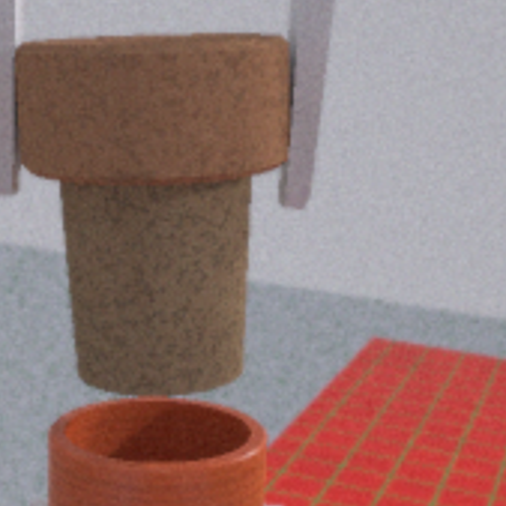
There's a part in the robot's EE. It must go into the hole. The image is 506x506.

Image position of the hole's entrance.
[157, 429]
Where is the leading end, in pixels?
[160, 368]
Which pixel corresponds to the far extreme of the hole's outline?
[158, 400]
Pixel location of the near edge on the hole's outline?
[157, 462]
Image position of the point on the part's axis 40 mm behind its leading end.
[152, 76]
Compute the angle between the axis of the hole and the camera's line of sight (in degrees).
70.7 deg
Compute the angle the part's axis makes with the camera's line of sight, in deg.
71.6 deg
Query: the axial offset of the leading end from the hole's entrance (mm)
8.7 mm
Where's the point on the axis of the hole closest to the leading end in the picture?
[158, 370]
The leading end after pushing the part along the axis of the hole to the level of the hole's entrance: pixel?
[159, 427]
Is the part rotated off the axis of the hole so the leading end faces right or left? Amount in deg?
Right, 2.3 deg
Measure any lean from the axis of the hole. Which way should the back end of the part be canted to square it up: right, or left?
It should be canted right.
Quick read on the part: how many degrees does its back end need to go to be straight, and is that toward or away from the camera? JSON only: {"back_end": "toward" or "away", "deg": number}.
{"back_end": "away", "deg": 2.2}
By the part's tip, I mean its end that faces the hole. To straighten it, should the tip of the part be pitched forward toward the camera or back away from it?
The tip should be pitched forward toward the camera.
